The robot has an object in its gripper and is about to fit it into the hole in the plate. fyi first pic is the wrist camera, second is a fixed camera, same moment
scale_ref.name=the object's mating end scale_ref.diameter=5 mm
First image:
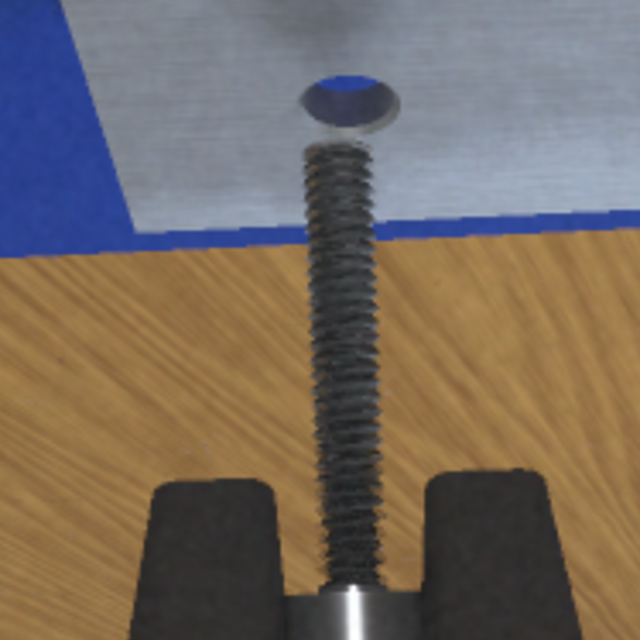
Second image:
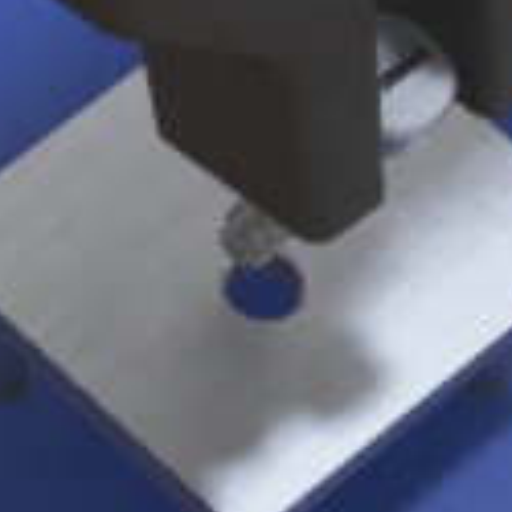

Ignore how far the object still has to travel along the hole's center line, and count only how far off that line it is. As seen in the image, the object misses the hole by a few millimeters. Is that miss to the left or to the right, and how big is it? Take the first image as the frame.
To the left, 0.9 mm

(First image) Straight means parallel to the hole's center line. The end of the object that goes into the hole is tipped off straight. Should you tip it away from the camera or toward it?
away

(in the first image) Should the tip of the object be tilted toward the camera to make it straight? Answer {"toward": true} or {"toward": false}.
{"toward": false}

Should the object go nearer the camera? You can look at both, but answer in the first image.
No

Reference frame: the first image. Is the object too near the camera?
Yes
